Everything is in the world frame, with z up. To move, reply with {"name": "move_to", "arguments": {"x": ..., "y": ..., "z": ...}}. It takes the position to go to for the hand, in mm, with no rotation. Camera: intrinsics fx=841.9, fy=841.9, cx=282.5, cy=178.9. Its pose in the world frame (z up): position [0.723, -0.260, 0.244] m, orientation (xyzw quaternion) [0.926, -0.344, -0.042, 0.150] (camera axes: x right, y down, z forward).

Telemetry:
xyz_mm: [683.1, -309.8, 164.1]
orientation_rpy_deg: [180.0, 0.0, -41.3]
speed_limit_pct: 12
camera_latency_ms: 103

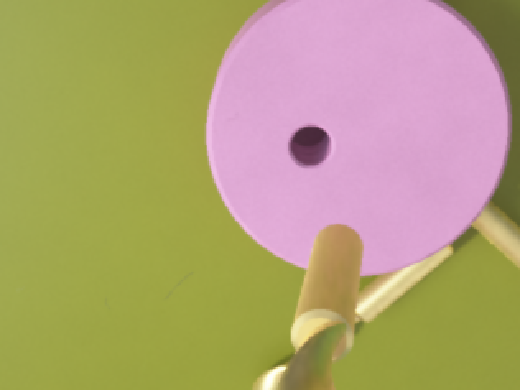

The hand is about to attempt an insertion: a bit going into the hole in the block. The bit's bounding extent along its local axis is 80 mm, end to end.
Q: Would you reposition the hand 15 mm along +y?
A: {"name": "move_to", "arguments": {"x": 683.1, "y": -294.8, "z": 164.1}}

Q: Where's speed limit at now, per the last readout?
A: 12%
